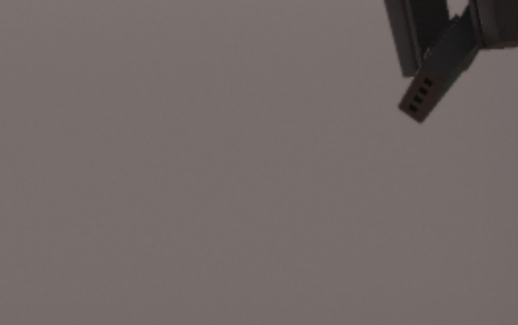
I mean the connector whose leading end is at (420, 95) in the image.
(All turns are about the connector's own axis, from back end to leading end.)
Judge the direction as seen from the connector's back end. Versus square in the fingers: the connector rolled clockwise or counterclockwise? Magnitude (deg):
clockwise, 26.2°
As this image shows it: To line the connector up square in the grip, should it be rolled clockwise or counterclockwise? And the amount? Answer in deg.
clockwise, 26.2°
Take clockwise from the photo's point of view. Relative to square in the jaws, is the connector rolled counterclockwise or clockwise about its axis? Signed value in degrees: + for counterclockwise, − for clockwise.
26.2
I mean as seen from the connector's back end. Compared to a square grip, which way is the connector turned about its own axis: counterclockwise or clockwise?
clockwise
